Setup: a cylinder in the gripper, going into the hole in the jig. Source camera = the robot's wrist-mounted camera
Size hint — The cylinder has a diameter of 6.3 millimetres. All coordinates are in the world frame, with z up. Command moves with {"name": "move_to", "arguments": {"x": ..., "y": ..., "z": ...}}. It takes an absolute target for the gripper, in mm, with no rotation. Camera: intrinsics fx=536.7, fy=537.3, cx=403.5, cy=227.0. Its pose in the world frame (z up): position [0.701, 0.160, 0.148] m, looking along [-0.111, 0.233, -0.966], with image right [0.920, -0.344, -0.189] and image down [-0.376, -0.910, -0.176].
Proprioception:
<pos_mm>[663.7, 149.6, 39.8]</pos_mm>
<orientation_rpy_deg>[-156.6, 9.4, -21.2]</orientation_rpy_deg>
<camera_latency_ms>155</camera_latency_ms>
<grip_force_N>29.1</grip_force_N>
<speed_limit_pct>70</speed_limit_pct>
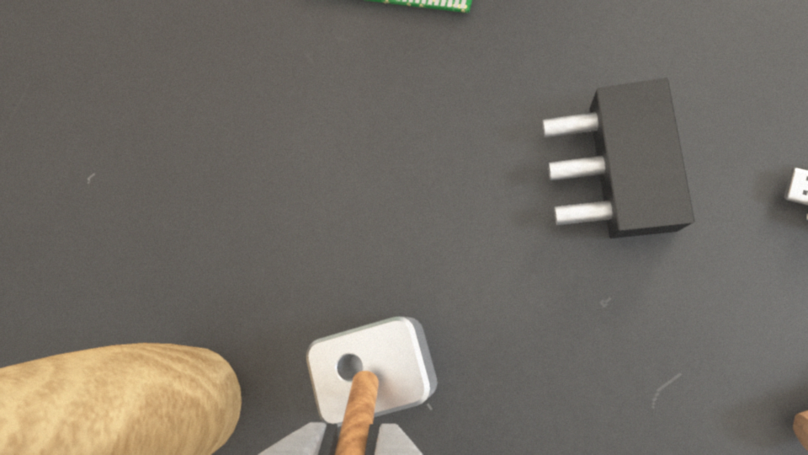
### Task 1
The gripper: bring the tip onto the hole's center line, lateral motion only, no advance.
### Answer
{"name": "move_to", "arguments": {"x": 659.8, "y": 154.4, "z": 39.8}}
